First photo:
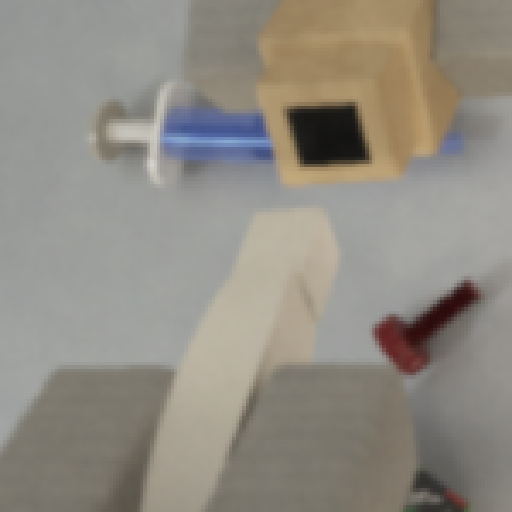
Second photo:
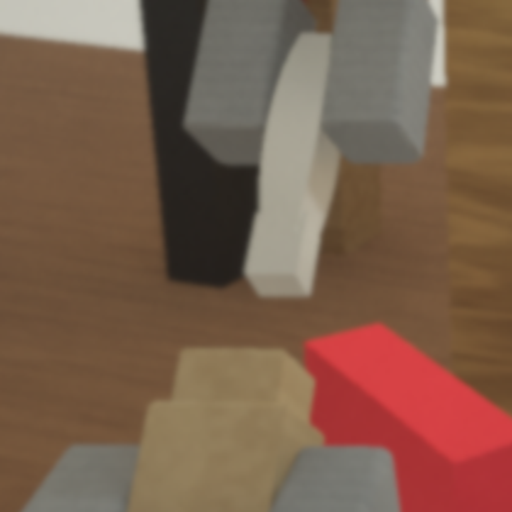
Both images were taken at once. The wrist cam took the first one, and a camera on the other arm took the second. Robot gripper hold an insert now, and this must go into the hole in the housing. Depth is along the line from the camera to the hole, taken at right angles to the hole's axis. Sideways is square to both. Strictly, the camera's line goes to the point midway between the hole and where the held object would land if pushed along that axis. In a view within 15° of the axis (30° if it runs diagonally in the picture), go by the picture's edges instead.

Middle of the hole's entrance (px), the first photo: (328, 135)
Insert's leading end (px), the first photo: (299, 232)
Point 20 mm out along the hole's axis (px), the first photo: (254, 272)
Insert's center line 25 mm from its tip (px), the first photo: (217, 466)
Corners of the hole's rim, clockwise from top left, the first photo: (284, 108), (356, 103), (370, 162), (301, 167)
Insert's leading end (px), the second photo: (277, 285)
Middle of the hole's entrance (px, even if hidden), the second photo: (251, 362)
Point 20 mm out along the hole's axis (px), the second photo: (279, 196)
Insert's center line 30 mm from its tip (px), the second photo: (316, 76)
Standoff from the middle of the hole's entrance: 10 mm
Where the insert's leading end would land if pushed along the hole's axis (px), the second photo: (263, 370)
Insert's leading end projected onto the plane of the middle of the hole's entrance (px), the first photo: (333, 166)
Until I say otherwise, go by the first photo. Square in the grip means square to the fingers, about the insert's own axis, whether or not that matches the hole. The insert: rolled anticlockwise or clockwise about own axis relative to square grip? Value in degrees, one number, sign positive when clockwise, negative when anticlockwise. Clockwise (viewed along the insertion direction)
-4.2
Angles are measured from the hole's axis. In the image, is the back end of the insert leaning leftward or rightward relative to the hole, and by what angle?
Rightward, 5.8°
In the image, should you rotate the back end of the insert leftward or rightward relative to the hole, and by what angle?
Leftward, 5.8°
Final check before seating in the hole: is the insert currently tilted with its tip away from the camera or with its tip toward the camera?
It is tilted with its tip 5.2° toward the camera.
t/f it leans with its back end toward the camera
false
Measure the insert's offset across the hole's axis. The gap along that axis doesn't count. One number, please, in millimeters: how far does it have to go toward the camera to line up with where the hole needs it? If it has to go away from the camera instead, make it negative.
+3 mm
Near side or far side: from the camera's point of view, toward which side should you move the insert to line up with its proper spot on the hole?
Near side
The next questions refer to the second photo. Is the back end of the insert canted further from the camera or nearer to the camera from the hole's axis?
Further
